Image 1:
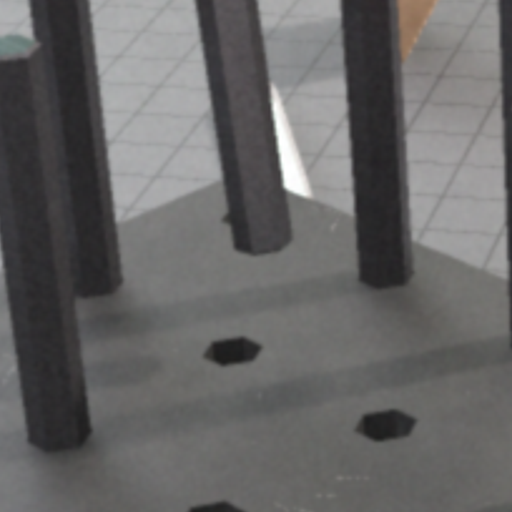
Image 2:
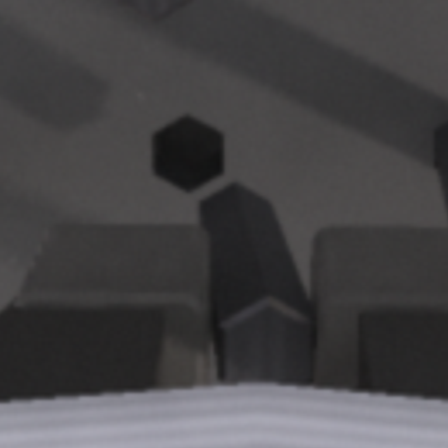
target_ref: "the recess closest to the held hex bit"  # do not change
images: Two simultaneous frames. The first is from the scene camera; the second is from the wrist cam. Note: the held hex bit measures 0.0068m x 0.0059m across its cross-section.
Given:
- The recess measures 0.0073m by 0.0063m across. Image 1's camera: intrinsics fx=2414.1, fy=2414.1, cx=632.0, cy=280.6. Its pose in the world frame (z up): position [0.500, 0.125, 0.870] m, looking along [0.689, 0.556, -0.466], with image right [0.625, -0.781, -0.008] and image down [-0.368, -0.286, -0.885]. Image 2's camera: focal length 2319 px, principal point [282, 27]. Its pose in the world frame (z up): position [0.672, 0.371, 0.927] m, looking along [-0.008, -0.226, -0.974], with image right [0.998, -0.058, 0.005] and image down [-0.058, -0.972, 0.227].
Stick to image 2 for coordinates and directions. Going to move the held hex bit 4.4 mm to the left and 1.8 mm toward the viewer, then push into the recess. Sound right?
Not yet. Tilt the held hex bit's tail end 2° to the left and 10° away from the viewer, pivoting on its tip. Then make that move, and push it straight in.
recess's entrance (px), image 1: [232, 351]
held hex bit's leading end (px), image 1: [264, 247]
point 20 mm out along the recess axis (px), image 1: [217, 196]
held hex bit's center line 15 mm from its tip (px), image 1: [244, 121]
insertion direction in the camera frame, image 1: [0.01, 0.88, 0.47]
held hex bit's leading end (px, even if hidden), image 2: [234, 221]
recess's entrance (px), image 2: [188, 153]
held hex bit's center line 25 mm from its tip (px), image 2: [247, 272]
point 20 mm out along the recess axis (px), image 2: [179, 224]
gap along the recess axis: 12.6 mm
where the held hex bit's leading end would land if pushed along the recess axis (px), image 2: [236, 177]
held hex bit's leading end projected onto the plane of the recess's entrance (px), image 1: [272, 343]
